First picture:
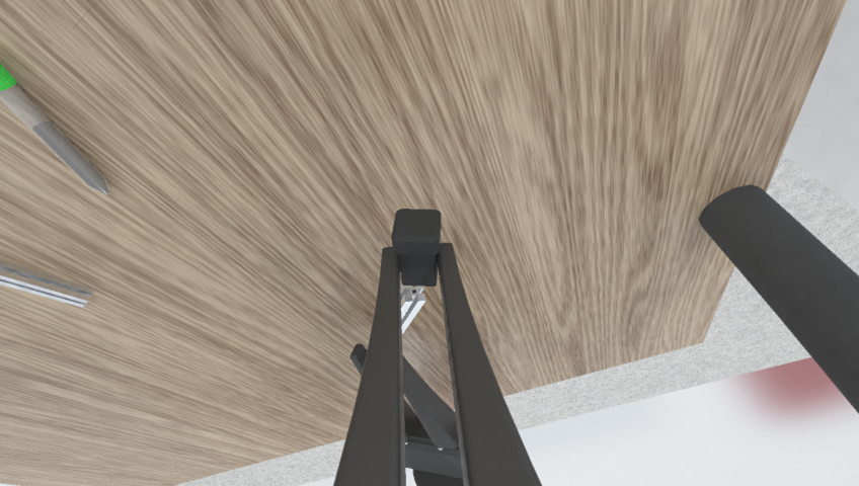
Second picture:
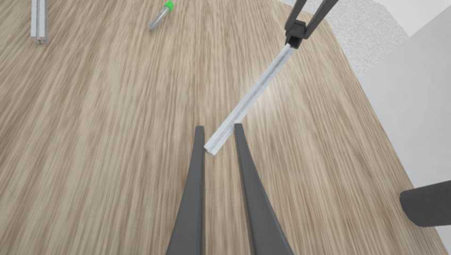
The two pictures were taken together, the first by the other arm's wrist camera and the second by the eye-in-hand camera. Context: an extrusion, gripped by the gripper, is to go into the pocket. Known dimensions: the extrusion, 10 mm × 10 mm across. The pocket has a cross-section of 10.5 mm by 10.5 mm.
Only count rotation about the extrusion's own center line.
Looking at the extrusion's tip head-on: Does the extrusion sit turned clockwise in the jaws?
no
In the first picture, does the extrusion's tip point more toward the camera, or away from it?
toward
